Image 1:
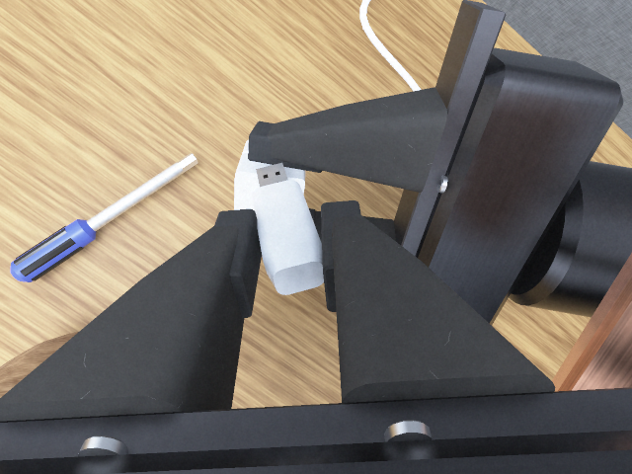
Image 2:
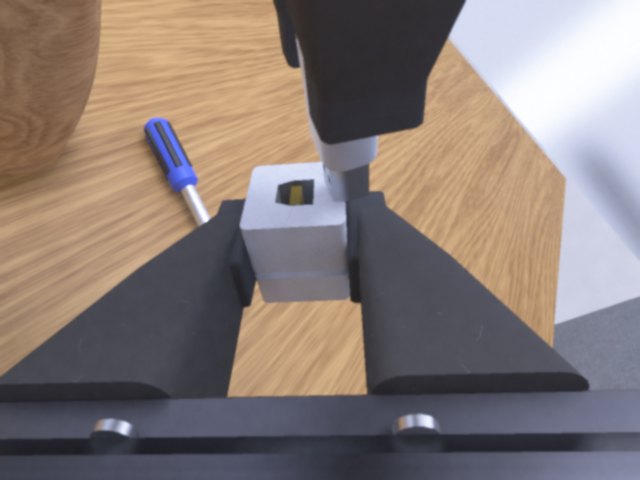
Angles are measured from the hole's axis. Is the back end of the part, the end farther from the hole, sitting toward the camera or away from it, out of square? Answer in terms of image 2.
Toward the camera
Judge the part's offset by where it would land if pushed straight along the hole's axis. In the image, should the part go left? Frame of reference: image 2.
Yes
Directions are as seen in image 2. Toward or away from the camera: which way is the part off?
Toward the camera
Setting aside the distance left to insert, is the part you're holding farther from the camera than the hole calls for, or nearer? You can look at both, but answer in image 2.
Nearer
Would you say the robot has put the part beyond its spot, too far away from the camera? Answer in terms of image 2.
No
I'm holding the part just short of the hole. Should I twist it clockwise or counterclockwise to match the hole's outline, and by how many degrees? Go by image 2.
Clockwise, 16.7 degrees.
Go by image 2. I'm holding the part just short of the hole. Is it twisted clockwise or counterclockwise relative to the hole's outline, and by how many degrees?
Counterclockwise, 16.7 degrees.
